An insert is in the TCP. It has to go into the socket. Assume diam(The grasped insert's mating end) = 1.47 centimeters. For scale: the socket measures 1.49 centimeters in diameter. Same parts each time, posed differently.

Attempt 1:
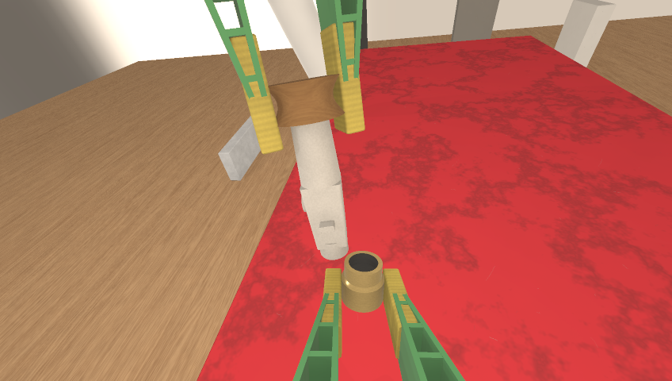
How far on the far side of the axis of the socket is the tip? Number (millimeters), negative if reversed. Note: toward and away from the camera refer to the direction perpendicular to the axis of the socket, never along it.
+4

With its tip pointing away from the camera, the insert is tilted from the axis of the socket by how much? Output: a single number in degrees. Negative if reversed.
+3

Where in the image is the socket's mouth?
[363, 262]

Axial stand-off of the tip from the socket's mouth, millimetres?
4 mm

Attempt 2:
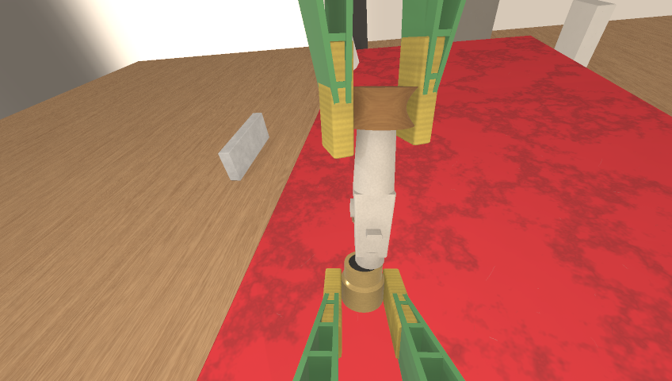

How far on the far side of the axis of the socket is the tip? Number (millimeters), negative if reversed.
+2

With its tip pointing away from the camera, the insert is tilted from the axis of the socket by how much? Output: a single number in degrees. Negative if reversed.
0

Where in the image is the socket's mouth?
[363, 262]

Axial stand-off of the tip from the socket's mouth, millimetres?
0 mm

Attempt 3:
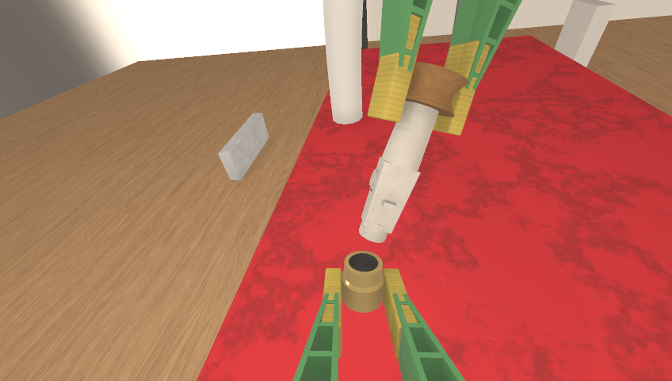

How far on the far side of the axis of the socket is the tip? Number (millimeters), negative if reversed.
+10

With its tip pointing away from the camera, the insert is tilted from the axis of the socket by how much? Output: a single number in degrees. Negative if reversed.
-9

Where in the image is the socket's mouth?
[363, 262]

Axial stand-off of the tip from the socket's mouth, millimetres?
9 mm

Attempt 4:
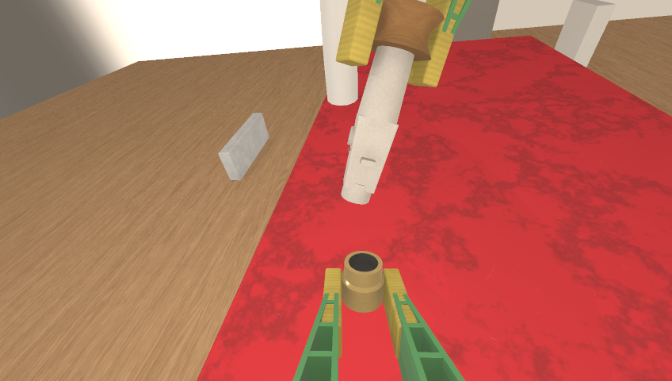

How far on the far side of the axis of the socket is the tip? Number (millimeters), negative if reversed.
+12

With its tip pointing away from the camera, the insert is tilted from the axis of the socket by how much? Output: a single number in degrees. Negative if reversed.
-4

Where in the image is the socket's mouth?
[363, 262]

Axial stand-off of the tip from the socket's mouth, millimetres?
30 mm

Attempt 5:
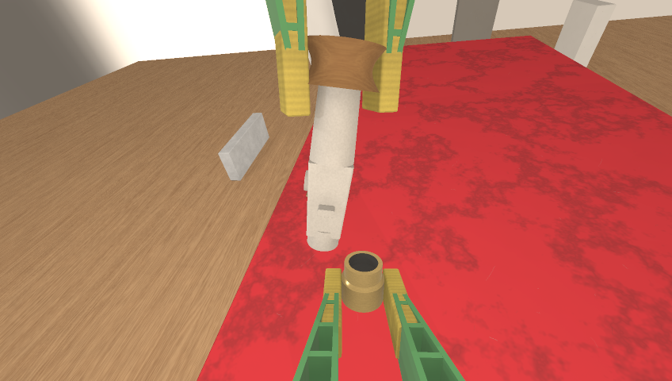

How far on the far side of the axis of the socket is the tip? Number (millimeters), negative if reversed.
-5

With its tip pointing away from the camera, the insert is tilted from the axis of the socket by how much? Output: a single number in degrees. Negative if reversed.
-1

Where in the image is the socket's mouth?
[363, 262]

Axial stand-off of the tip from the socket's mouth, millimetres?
15 mm

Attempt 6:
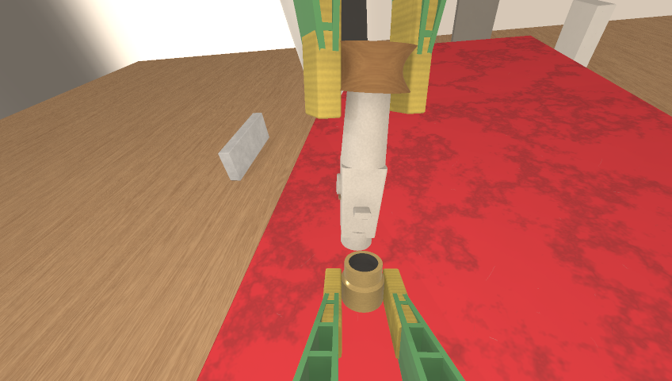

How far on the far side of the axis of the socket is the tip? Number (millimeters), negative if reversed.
-3

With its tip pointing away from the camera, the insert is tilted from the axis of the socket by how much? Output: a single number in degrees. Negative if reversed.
+3

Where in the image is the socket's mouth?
[363, 262]

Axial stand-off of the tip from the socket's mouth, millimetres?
14 mm

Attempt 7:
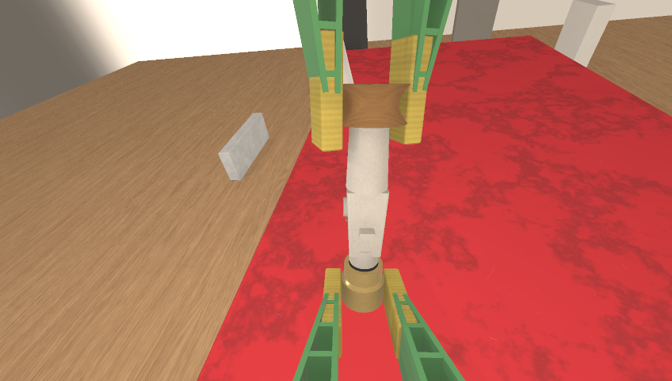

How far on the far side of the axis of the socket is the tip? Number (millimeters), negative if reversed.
0

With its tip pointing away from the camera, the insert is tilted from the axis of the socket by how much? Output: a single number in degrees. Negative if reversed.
0

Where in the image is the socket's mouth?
[363, 262]

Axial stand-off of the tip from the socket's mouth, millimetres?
1 mm

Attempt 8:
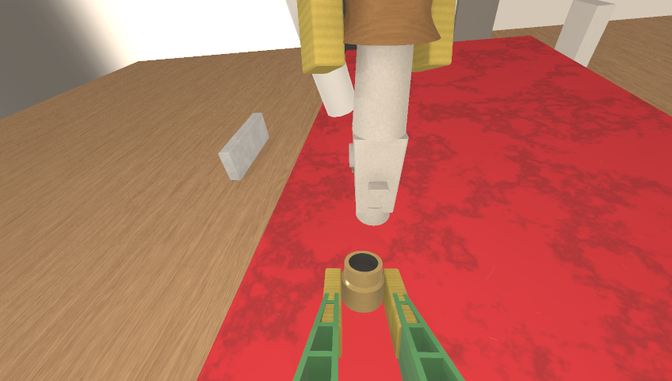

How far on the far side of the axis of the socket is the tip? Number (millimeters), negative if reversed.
-6

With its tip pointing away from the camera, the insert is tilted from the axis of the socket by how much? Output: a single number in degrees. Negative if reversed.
+15

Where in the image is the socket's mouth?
[363, 262]

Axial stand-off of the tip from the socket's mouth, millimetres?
30 mm
